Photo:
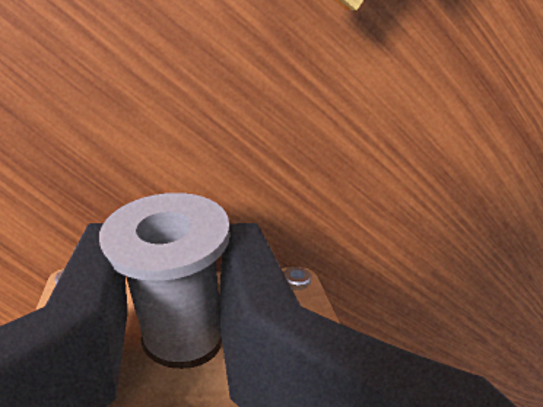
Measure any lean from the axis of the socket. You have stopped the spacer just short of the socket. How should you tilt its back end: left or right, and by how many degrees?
Right, 7°
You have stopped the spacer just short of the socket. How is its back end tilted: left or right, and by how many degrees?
Left, 7°
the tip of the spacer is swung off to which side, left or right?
right
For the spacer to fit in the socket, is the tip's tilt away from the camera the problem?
Yes
